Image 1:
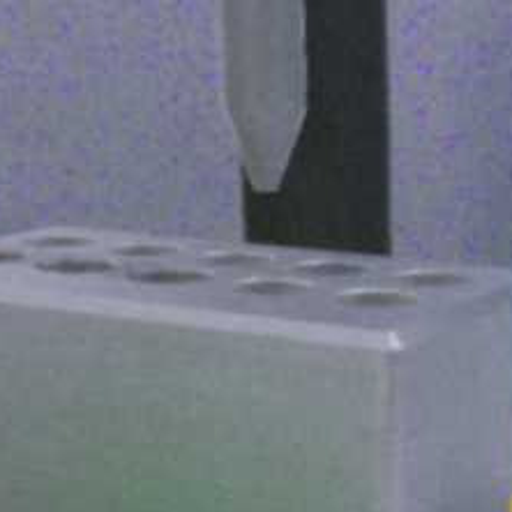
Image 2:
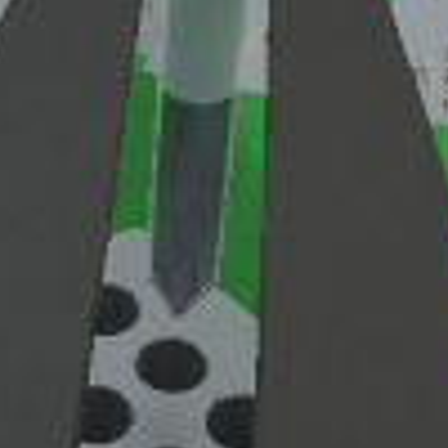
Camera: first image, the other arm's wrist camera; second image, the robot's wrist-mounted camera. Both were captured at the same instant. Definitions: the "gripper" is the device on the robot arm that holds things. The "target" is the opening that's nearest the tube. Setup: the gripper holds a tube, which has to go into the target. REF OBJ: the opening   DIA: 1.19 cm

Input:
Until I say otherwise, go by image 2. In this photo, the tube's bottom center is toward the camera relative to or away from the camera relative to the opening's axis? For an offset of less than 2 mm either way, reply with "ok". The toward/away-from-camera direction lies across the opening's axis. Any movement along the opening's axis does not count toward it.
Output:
ok

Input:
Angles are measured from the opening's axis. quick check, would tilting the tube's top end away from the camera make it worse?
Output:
no

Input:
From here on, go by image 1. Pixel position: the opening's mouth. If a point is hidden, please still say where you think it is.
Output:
[269, 285]

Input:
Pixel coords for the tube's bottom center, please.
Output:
[265, 190]

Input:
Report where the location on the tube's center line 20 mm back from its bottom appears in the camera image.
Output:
[260, 28]

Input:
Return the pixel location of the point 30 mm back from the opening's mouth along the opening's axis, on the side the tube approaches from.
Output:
[264, 49]

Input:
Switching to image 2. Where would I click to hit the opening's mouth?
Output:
[171, 364]

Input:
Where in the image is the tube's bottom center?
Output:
[178, 311]

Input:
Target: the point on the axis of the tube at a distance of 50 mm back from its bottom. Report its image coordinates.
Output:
[198, 88]

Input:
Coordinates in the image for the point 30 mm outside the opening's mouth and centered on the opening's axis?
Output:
[182, 239]

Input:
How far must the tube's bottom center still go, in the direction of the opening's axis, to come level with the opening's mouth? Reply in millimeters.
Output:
12.6 mm

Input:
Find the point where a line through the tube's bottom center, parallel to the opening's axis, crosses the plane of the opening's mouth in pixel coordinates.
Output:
[174, 361]

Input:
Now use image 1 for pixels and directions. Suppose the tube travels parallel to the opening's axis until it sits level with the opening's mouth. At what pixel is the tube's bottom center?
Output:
[267, 287]
